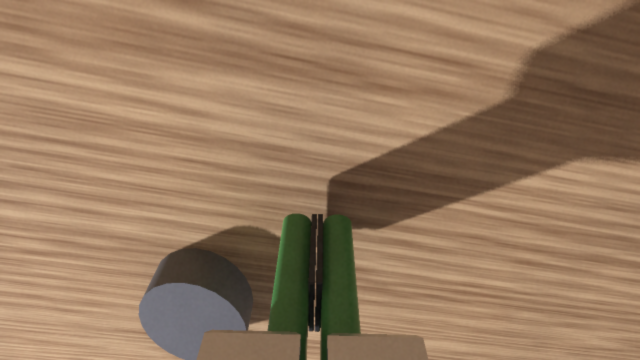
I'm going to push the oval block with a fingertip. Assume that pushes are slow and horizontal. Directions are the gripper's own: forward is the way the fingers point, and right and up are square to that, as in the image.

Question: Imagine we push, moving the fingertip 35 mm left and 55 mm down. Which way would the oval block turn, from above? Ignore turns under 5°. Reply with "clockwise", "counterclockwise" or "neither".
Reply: clockwise

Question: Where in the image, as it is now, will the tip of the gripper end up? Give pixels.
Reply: (228, 326)
